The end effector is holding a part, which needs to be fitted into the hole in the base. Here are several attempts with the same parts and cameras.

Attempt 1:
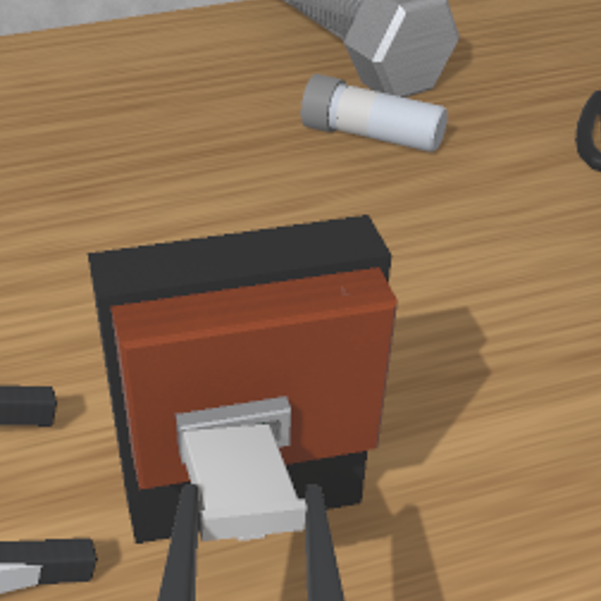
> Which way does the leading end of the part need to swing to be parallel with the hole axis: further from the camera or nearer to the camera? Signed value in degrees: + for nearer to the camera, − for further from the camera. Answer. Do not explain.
1
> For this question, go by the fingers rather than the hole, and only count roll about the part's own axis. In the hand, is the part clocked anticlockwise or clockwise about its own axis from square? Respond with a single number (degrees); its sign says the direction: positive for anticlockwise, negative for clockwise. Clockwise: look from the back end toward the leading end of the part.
-6
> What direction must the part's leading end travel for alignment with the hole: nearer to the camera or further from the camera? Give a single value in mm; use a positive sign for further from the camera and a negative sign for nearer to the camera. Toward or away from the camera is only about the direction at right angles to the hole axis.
1
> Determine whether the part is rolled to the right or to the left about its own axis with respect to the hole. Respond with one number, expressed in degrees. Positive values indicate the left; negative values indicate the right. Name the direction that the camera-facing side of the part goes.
-7
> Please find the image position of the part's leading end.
[225, 436]
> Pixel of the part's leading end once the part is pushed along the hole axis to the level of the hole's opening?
[225, 435]
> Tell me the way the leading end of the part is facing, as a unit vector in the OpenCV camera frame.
[-0.23, -0.73, 0.65]
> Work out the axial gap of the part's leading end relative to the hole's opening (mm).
0 mm

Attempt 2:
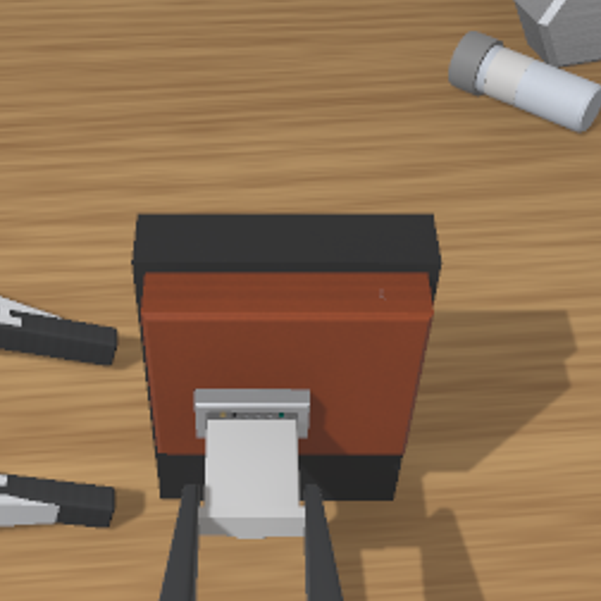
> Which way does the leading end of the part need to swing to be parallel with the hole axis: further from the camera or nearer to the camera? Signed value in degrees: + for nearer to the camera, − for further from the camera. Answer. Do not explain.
0
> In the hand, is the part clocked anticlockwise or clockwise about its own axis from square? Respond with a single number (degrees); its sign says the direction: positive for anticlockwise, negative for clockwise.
0
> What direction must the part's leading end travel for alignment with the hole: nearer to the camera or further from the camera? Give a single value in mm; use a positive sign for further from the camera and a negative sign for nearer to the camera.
0
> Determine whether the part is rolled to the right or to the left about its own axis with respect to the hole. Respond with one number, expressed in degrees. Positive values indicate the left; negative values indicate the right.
0
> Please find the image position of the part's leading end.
[252, 427]
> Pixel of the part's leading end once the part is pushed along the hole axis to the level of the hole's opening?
[252, 422]
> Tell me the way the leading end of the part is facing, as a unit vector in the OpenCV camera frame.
[0.01, -0.81, 0.59]
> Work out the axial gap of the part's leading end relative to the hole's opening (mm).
1 mm

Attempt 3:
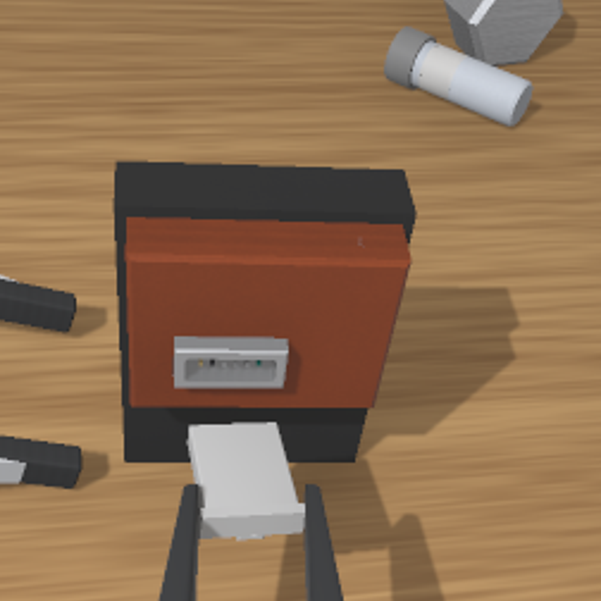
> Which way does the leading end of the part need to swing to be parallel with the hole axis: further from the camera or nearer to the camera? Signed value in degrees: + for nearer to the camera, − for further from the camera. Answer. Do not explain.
2
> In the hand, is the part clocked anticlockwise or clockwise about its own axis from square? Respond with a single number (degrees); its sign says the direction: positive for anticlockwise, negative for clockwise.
-7
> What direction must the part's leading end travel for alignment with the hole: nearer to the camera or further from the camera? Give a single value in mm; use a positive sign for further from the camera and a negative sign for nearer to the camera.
-5
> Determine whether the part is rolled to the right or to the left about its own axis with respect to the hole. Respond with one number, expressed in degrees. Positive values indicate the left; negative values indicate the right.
-3
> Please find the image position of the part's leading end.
[231, 432]
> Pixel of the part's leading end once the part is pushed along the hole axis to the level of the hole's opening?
[229, 391]
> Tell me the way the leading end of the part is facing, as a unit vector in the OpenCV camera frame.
[-0.17, -0.76, 0.62]
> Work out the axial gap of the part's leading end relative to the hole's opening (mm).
10 mm

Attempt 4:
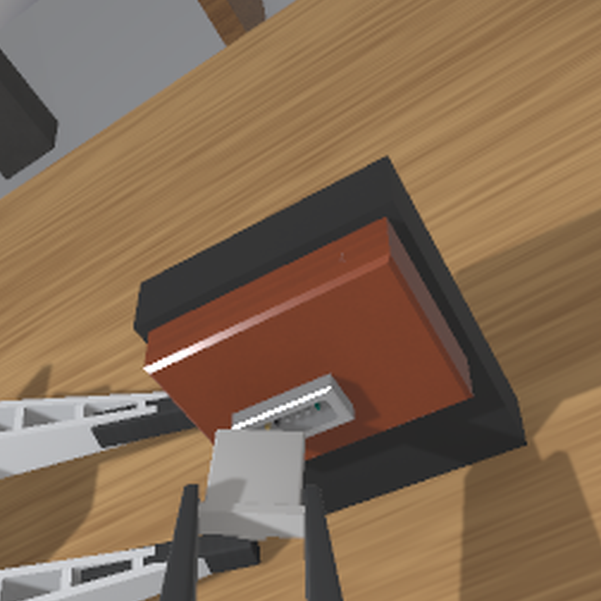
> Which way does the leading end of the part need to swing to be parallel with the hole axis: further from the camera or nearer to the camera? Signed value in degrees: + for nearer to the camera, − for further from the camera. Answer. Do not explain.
7
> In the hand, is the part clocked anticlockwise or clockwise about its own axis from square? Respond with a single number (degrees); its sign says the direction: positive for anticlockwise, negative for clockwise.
2
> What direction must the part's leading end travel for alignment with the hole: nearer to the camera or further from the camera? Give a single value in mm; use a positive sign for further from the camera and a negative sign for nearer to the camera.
-1
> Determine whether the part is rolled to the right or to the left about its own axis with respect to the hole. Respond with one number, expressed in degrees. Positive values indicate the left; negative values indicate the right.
-30
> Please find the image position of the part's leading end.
[261, 439]
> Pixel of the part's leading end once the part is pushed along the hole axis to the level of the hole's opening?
[261, 426]
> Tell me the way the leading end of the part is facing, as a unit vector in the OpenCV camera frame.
[0.09, -0.70, 0.71]
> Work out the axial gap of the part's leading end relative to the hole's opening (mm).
3 mm

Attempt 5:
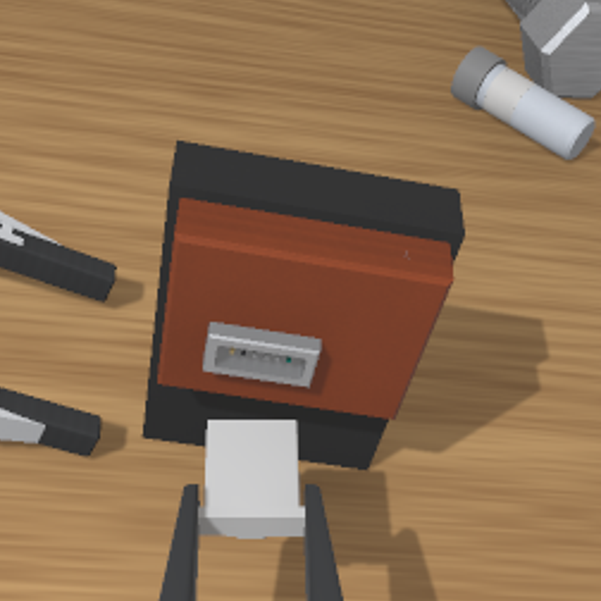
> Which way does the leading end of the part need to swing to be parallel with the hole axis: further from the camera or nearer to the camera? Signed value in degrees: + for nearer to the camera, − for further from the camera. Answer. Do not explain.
0
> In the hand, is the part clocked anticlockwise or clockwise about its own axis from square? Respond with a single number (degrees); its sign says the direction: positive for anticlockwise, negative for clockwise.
0
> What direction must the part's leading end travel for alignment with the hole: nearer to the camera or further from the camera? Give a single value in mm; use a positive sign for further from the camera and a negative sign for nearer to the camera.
-4
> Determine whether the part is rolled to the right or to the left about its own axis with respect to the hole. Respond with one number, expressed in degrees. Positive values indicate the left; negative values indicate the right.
9
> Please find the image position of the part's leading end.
[252, 427]
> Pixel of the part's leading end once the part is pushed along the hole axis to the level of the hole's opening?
[255, 378]
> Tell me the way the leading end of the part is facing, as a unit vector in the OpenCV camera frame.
[0.01, -0.81, 0.59]
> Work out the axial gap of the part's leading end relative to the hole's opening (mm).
12 mm

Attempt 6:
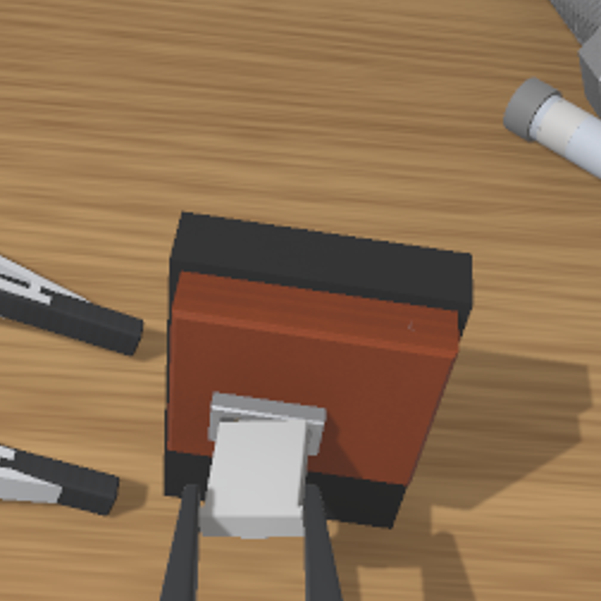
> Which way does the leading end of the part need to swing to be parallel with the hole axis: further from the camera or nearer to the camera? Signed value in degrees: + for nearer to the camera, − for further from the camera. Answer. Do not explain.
0
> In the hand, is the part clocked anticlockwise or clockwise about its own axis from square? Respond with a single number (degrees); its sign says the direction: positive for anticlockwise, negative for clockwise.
9
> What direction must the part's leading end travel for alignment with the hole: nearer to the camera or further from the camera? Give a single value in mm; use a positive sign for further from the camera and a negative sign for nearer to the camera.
2
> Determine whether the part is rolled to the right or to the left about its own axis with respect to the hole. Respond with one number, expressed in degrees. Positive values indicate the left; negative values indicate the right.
14
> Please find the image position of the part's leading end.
[264, 428]
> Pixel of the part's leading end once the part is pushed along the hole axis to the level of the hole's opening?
[265, 425]
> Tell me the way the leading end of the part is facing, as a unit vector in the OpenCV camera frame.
[0.12, -0.80, 0.59]
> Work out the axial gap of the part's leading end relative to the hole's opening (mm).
1 mm

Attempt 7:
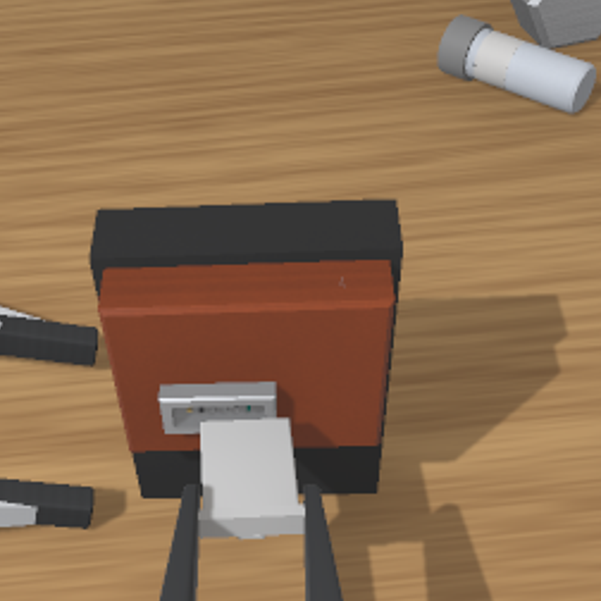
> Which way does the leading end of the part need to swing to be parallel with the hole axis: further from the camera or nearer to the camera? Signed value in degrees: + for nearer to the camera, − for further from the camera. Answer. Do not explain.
0
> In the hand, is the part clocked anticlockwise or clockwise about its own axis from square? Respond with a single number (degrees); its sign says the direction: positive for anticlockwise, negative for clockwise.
0
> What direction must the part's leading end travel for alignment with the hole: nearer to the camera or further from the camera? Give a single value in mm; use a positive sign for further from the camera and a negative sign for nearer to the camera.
-2
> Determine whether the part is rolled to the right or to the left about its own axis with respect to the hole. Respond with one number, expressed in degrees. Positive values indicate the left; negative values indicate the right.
-3
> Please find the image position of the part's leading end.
[244, 427]
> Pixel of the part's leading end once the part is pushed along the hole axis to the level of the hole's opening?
[244, 424]
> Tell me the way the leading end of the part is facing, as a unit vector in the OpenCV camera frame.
[-0.06, -0.81, 0.59]
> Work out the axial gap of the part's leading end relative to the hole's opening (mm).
1 mm

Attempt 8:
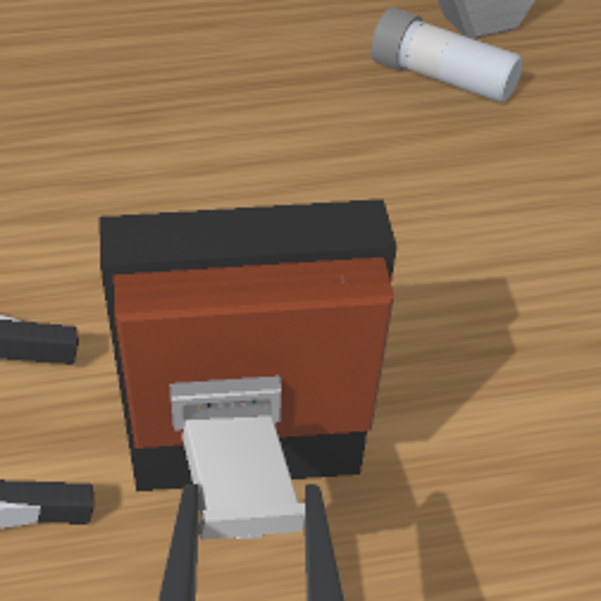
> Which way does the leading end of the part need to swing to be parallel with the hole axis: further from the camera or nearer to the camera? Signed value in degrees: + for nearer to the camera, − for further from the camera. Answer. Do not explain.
-2
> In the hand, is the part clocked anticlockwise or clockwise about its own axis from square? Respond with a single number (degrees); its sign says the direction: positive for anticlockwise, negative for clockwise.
-11
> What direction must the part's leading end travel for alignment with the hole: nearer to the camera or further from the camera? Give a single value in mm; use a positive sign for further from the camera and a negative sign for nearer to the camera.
5
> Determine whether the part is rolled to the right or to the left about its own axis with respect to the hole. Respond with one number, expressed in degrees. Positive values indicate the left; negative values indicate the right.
-10
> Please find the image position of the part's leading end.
[227, 425]
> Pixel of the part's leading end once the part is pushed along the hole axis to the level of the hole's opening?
[223, 393]
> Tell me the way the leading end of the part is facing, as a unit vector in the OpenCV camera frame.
[-0.22, -0.82, 0.53]
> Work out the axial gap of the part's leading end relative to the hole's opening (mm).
7 mm
